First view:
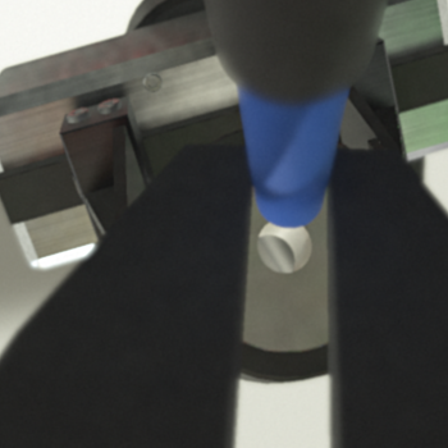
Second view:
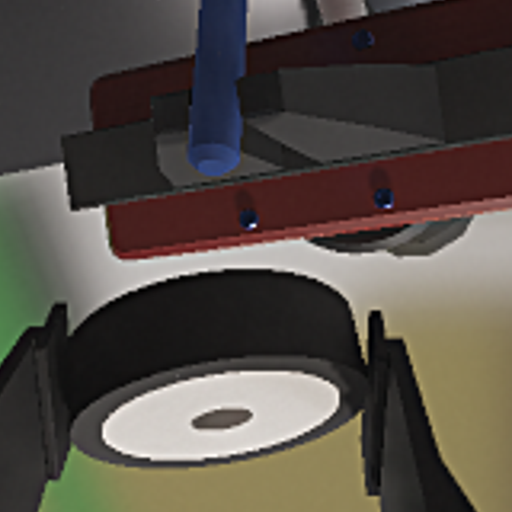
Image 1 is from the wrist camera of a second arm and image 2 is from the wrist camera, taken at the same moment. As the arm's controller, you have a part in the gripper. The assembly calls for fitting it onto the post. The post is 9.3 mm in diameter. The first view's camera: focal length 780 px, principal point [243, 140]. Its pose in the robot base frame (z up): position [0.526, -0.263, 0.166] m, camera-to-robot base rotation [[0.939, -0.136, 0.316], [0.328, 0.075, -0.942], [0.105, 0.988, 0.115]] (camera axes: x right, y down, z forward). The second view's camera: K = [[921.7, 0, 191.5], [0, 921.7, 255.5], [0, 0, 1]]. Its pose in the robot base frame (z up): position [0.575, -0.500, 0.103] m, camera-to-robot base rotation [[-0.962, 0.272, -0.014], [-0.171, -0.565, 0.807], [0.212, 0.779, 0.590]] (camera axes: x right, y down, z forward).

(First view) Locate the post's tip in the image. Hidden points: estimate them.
[289, 198]
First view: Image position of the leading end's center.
[284, 245]
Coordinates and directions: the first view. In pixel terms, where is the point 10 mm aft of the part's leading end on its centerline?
[274, 255]
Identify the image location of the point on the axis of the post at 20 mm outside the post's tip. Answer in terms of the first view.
[288, 224]
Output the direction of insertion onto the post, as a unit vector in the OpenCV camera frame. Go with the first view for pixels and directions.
[-0.05, -0.29, -0.96]
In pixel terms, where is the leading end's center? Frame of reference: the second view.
[208, 337]
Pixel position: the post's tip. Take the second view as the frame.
[212, 167]
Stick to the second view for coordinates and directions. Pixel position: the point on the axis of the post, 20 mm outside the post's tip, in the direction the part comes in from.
[205, 269]
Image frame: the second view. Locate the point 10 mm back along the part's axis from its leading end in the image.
[217, 396]
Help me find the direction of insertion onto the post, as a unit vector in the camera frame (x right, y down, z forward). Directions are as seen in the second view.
[0.07, -0.88, 0.47]
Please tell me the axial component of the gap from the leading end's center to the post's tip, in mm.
32 mm
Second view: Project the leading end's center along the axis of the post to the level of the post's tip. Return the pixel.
[219, 172]
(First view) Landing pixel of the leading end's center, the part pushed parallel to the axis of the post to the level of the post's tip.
[284, 209]
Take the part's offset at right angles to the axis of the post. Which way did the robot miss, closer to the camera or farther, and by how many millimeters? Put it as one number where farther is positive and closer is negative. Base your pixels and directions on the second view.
+1 mm
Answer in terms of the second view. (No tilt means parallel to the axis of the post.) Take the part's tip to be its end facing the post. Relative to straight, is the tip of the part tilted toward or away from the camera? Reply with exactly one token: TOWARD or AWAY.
AWAY
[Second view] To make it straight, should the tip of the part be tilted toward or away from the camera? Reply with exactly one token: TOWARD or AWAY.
TOWARD
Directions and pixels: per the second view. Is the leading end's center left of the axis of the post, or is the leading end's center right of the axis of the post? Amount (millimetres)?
Right, 1 mm
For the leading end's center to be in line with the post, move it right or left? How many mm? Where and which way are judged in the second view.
Left, 1 mm
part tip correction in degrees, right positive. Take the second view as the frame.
12
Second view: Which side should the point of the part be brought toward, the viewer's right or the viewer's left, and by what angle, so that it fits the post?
The viewer's right, 12°
